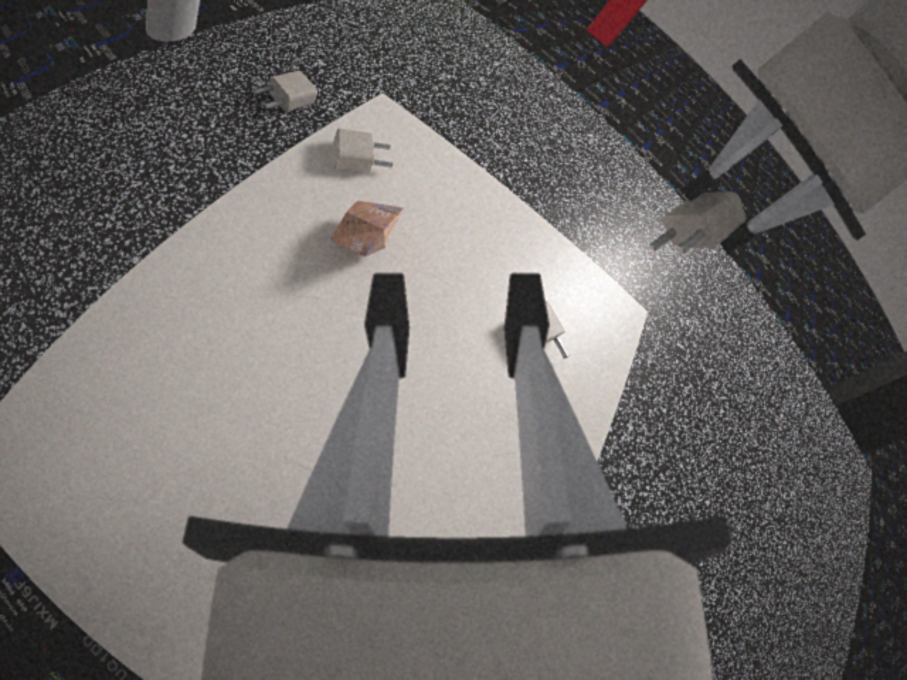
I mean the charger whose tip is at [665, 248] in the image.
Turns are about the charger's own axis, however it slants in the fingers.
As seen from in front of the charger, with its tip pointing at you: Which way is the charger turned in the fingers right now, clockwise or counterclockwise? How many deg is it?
24° clockwise
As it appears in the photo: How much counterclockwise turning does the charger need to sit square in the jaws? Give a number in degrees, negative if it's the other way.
+24
